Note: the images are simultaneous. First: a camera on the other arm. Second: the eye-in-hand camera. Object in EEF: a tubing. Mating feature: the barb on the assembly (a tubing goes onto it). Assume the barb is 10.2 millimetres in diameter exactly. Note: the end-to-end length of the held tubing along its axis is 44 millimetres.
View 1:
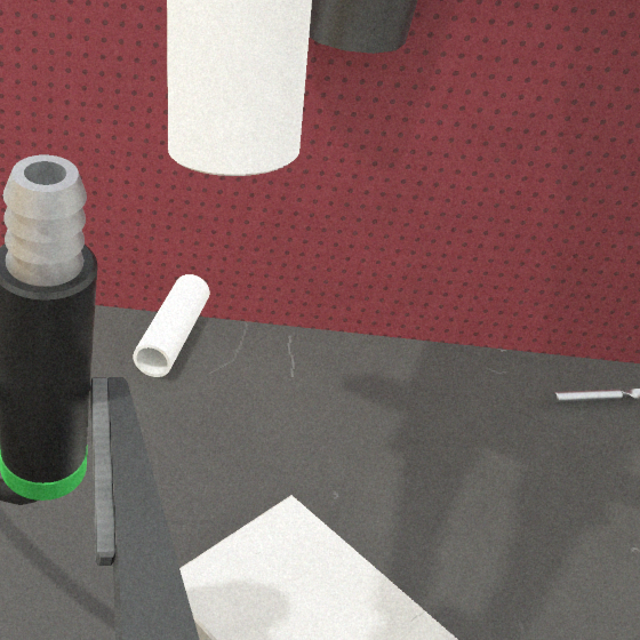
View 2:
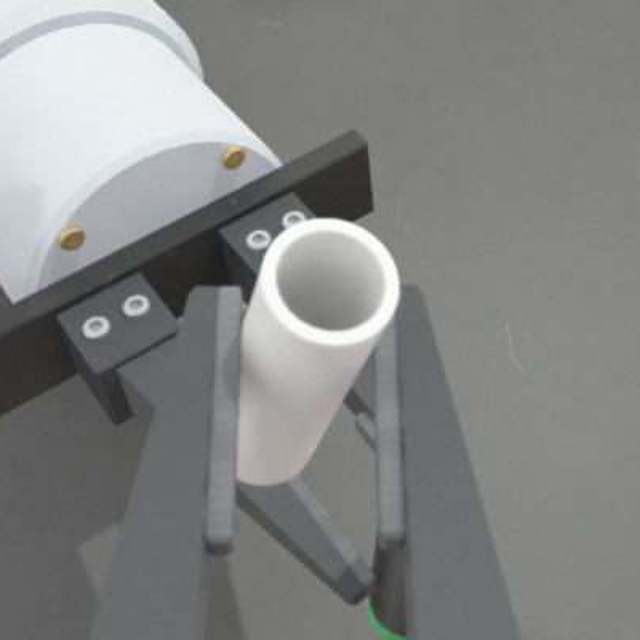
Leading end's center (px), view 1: (233, 151)
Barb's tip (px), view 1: (45, 172)
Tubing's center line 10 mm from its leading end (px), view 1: (236, 50)
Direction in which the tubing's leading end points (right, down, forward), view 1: [0.05, 0.84, 0.54]
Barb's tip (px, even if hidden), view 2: (437, 471)
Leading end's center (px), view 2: (263, 434)
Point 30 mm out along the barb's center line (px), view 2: (461, 365)
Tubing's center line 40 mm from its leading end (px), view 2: (323, 297)
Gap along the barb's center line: 11.5 mm
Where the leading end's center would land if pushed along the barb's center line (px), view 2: (265, 471)
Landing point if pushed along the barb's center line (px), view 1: (216, 241)

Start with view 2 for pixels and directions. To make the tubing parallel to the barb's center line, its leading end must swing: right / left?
Right

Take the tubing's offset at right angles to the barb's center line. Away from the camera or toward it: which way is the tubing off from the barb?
toward

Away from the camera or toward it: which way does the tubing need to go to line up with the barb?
away

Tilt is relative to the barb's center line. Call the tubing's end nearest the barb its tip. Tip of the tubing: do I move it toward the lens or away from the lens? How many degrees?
Toward the lens, 5°

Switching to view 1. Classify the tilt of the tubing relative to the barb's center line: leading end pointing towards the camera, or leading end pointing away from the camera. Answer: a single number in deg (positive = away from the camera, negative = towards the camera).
-10

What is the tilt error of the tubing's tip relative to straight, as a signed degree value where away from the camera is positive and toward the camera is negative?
-10°
